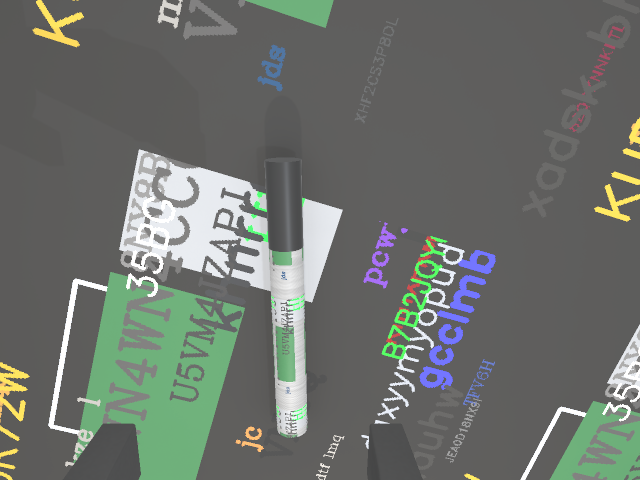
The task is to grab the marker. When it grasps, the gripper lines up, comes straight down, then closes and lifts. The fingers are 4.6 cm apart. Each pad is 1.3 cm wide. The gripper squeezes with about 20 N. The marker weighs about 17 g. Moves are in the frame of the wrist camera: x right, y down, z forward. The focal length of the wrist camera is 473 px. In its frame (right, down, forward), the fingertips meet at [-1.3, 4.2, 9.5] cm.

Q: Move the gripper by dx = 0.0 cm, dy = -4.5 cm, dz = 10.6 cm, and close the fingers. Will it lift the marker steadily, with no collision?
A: No

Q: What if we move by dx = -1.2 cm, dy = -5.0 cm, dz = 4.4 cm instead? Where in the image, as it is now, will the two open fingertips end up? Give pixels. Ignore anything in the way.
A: [154, 212] and [311, 214]

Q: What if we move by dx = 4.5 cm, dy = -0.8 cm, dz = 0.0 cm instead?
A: [364, 409] and [591, 410]

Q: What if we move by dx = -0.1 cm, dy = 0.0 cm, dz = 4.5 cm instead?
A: [192, 382] and [349, 383]

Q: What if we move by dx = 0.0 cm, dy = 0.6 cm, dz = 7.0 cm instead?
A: [215, 376] and [347, 377]

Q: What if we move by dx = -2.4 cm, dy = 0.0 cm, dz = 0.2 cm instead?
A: [26, 445] and [252, 444]

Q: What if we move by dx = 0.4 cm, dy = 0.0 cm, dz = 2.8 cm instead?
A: [194, 402] and [372, 402]
